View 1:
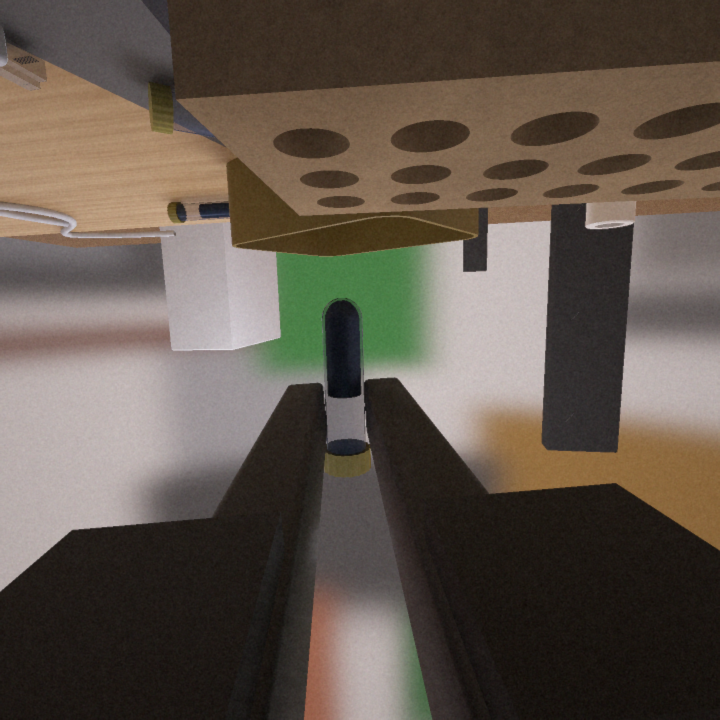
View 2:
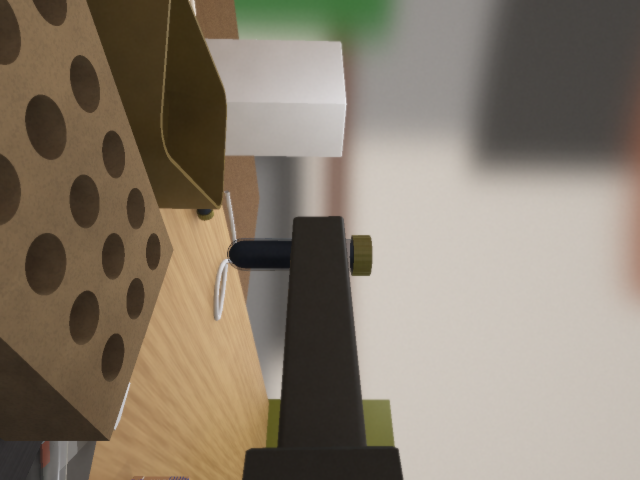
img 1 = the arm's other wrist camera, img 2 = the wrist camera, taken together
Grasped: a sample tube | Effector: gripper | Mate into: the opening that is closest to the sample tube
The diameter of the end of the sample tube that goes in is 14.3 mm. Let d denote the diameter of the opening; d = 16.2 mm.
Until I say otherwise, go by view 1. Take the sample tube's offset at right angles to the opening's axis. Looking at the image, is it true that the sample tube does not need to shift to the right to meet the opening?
No
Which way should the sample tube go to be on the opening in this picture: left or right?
right
